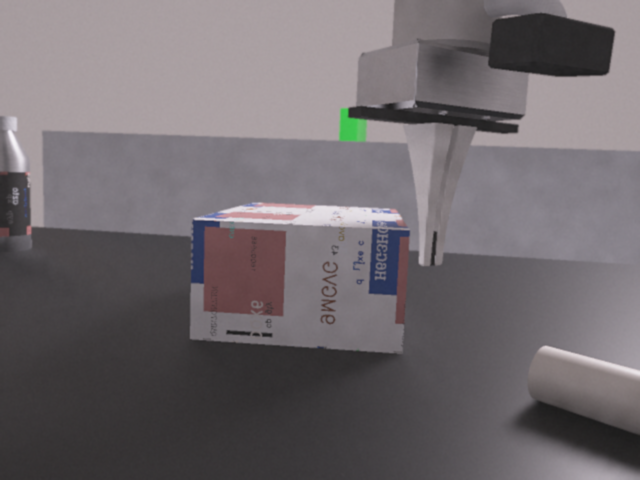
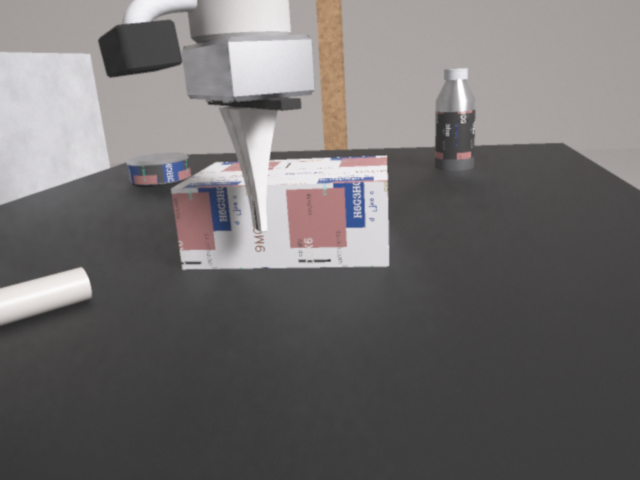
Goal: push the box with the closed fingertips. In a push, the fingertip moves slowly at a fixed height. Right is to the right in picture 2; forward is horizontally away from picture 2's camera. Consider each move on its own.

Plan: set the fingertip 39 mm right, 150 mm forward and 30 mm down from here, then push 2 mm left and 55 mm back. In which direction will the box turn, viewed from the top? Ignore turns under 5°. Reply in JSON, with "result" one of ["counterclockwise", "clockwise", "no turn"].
{"result": "clockwise"}

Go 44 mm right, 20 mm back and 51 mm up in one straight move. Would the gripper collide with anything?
No

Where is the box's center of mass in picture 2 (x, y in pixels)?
[292, 208]

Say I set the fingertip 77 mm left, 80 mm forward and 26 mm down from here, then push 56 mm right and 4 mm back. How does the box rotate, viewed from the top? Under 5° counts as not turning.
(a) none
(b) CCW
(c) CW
a

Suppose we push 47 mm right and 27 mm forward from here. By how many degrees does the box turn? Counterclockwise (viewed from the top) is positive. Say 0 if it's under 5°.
16

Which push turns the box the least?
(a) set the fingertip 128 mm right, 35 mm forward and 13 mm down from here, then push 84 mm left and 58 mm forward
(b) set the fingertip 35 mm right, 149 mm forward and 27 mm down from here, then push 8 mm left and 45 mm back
(b)
